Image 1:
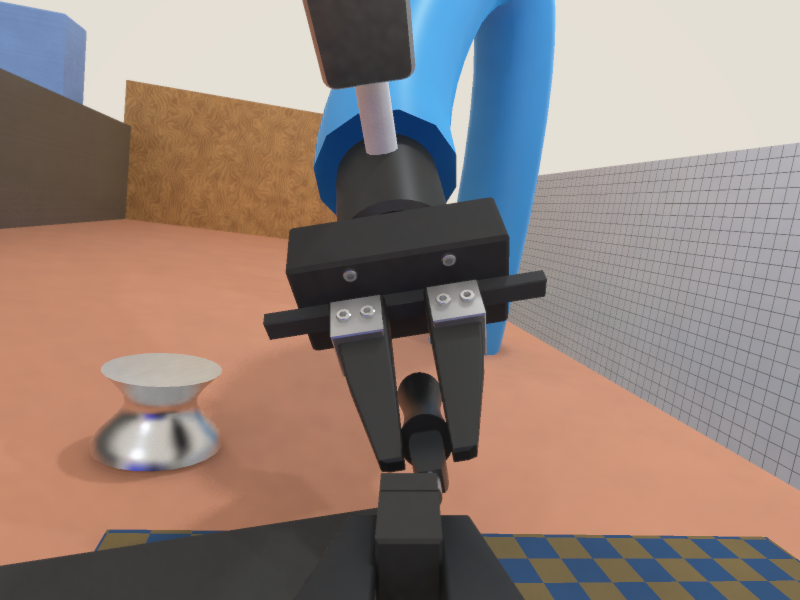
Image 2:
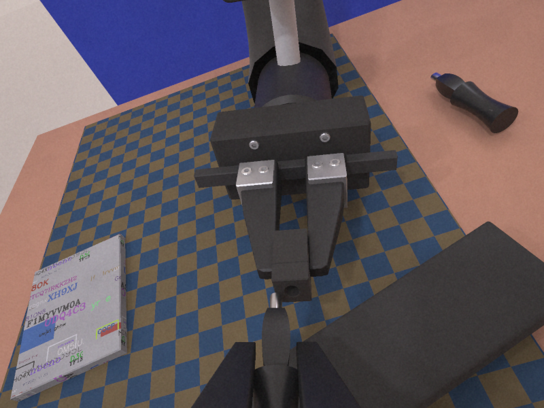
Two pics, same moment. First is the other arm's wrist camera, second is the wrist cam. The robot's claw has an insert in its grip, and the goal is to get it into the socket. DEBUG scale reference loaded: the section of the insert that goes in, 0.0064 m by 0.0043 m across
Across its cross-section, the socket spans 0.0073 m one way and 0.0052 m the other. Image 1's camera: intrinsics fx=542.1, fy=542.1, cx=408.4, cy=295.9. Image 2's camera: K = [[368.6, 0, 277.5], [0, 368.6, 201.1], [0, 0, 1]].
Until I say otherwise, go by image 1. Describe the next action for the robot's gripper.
Twist the insert 9° counterclockwise, as seen from its rear end. Shift the insert 6.0 mm left. Then push it straight in.
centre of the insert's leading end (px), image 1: [433, 496]
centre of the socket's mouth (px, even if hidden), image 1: [408, 500]
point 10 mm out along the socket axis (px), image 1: [408, 477]
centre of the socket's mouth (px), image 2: [292, 291]
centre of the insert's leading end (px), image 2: [276, 296]
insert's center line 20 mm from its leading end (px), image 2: [276, 351]
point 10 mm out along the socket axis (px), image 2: [292, 316]
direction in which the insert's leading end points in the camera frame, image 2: [0.00, -0.71, 0.70]
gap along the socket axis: 1.7 mm
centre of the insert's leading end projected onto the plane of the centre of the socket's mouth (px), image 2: [276, 292]
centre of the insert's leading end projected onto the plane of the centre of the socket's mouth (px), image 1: [433, 501]
